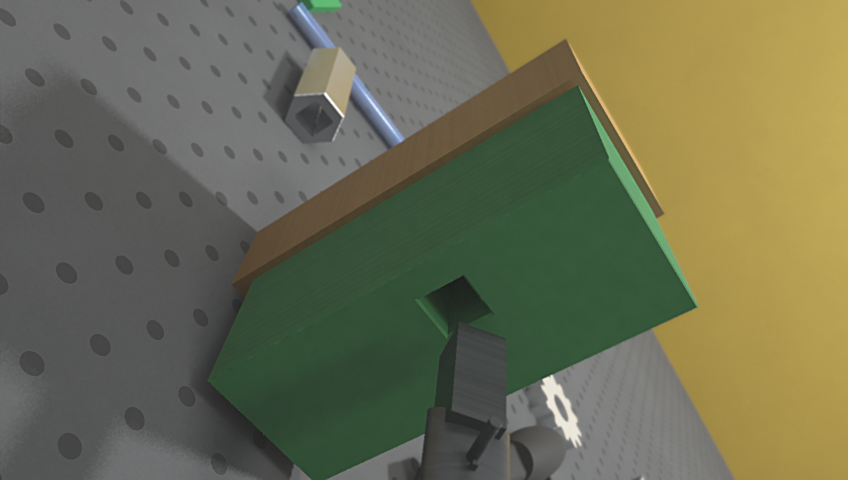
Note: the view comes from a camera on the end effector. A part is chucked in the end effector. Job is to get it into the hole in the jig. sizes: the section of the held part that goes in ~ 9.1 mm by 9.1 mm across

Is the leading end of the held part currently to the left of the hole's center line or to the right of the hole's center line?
Right
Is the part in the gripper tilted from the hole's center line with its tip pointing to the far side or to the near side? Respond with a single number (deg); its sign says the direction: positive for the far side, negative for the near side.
-3.4
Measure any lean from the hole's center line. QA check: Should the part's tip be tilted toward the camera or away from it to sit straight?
The tip should be tilted 3.4° away from the camera.
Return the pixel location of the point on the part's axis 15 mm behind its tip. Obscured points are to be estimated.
(469, 408)
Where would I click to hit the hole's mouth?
(455, 307)
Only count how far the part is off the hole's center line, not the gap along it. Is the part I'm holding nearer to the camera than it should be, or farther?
It's farther than it should be.
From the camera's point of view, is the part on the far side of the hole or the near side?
The far side
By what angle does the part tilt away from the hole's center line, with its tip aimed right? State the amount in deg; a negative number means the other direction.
2.7
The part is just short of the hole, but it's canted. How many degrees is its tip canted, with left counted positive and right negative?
-2.7°
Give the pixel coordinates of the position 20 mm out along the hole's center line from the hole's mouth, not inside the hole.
(453, 380)
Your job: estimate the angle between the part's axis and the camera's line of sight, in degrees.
42.0°
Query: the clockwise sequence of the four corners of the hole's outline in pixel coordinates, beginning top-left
(418, 300), (462, 277), (491, 313), (447, 336)
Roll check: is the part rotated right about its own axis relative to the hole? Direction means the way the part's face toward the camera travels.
No
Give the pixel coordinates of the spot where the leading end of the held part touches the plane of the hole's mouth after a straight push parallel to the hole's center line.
(472, 327)
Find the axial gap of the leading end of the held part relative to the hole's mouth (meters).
0.0054 m
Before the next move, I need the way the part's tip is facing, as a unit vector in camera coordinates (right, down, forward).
[0.09, -0.55, 0.83]
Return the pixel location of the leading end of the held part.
(472, 346)
